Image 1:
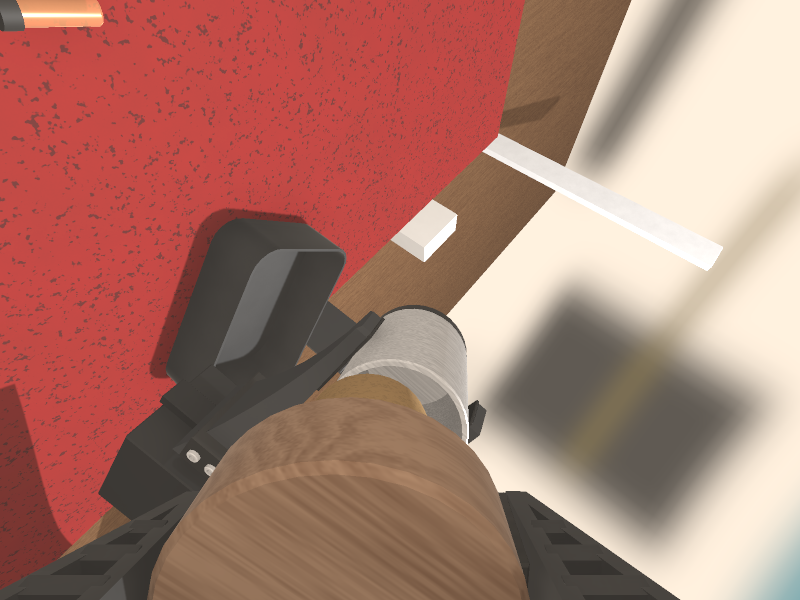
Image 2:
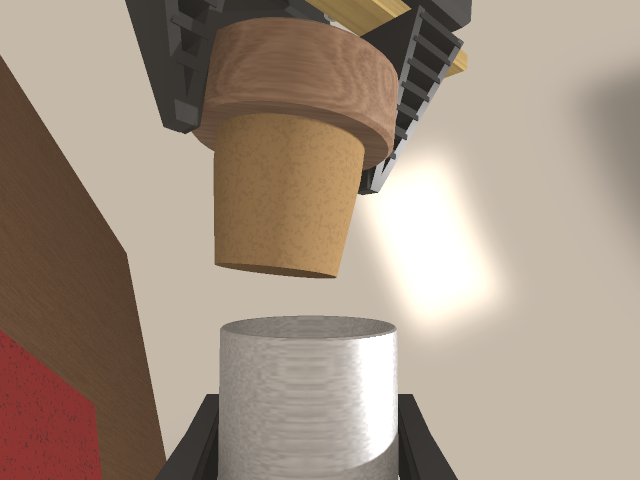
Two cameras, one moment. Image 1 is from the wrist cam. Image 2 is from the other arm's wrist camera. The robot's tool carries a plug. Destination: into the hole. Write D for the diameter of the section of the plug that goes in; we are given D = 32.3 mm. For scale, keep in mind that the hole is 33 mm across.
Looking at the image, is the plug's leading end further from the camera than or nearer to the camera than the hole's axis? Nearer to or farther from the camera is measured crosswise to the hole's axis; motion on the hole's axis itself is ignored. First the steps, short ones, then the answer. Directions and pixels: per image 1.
Image 1: leading end at (368, 429), hole at (393, 429)
Image 2: leading end at (276, 271), hole at (308, 324)
Let g be the gap along the axis, d the offset away from image 1's camera, and s the offset to the right in image 1
s ≈ -5.6 mm
In image 1 it looks 1.6 mm out along the axis: 0.53 g + 0.84 d + 0.04 s = 1.6
In image 2 it looks 11.3 mm out along the axis: 0.99 g - 0.12 d + 0.05 s = 11.3
Solving: g = 11.1 mm, d = -4.8 mm
Answer: Nearer
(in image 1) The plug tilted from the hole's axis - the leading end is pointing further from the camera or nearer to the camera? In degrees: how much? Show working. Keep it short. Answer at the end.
If it were straight, the plug would be seen about 33° from end-on
It's seen about 31° from end-on
Its back end leans 33 - 31 = 2° nearer to the camera, so its leading end points further from the camera
Answer: 2° further
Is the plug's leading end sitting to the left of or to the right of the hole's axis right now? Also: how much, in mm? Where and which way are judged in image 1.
5.6 mm left
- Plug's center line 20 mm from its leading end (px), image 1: (359, 492)
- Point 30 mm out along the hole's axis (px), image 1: (368, 520)
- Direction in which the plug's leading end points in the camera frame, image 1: [0.00, -0.24, 0.97]
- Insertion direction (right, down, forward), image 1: [0.13, -0.24, 0.96]
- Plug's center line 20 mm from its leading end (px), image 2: (286, 181)
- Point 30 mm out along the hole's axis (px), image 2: (309, 181)
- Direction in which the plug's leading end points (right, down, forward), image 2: [-0.10, 0.98, -0.15]
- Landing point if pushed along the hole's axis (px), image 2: (276, 323)
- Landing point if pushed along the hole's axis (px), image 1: (377, 404)
